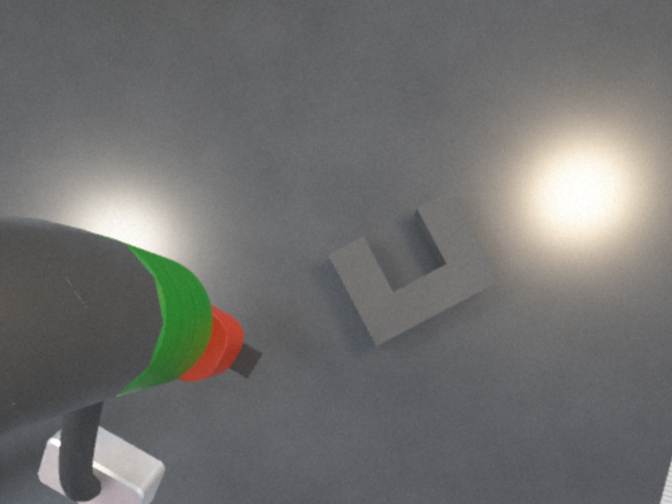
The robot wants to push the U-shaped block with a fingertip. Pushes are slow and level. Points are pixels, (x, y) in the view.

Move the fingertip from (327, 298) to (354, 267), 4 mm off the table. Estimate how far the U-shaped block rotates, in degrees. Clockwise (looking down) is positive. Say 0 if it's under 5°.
12
